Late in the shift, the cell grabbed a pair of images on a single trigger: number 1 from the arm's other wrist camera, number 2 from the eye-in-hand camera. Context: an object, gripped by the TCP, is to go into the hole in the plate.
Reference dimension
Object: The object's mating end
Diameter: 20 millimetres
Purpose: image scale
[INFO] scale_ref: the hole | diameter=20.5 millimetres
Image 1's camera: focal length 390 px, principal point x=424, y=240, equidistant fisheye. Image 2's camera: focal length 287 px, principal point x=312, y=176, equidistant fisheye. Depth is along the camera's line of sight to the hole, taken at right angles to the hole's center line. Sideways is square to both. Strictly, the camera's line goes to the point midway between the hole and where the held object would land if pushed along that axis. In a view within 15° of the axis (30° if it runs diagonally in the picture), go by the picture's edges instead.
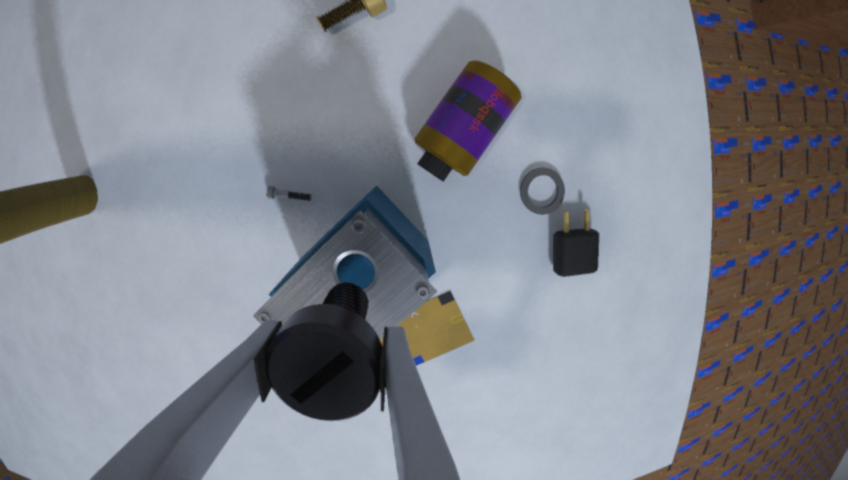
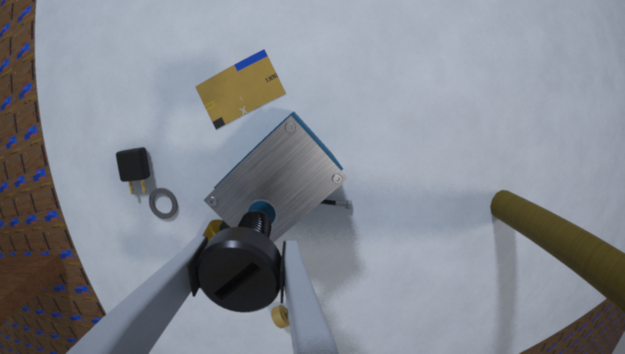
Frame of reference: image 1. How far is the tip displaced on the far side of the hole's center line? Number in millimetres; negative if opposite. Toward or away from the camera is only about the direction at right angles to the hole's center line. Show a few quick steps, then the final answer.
Image 1: tip at x=347, y=301, hole at x=355, y=272
Image 2: tip at x=256, y=224, hole at x=261, y=215
Let g be the gap along the axis, d the offset away from image 1's camera, and s the offset to the right in image 1
s ≈ 1.3 mm
In image 1 it looks 13.6 mm out along the axis: 0.34 g + 0.94 d - 0.01 s = 13.6
In image 2 it looks 6.5 mm out along the axis: 0.38 g - 0.92 d - 0.03 s = 6.5
Solving: g = 27.9 mm, d = 4.4 mm
Final answer: 4.4
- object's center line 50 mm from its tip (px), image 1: x=328, y=356
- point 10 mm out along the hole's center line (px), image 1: x=352, y=279
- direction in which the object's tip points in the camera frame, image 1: [-0.04, -0.23, 0.97]
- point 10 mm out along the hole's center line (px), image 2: x=259, y=220
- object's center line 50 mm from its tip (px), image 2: x=242, y=265
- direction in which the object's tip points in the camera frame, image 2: [-0.04, -0.23, 0.97]
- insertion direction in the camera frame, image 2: [-0.04, -0.23, 0.97]
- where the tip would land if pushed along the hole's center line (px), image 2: x=261, y=209
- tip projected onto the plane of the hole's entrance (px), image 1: x=355, y=281
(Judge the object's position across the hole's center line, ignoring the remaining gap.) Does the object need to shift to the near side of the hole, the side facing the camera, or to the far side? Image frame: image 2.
far
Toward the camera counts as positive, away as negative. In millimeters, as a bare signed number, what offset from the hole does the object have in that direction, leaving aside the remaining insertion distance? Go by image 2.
4.4
